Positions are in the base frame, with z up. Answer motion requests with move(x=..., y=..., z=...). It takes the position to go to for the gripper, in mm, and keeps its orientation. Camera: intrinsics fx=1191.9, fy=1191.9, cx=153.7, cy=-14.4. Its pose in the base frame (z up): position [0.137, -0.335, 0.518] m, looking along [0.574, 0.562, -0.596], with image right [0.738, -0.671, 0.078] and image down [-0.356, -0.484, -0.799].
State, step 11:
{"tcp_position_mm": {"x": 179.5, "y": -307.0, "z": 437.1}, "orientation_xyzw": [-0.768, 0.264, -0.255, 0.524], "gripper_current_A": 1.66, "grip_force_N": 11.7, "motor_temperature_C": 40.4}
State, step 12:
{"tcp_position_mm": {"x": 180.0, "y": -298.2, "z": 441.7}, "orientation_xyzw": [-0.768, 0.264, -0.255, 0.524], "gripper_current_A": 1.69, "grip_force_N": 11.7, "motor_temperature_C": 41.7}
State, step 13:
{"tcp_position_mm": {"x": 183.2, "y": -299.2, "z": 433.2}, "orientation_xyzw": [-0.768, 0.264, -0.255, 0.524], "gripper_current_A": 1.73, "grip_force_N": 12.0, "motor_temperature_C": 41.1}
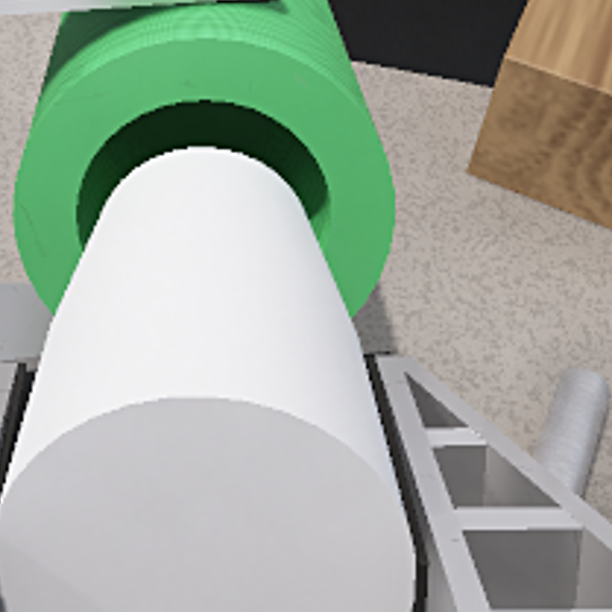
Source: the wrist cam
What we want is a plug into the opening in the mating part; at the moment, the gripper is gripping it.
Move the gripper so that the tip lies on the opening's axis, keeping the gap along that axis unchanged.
move(x=183.0, y=-300.0, z=431.2)

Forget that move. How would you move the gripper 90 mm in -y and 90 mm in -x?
move(x=93.2, y=-389.2, z=433.2)

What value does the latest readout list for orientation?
[-0.768, 0.264, -0.255, 0.524]

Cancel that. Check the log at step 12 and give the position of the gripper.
{"x": 180.0, "y": -298.2, "z": 441.7}
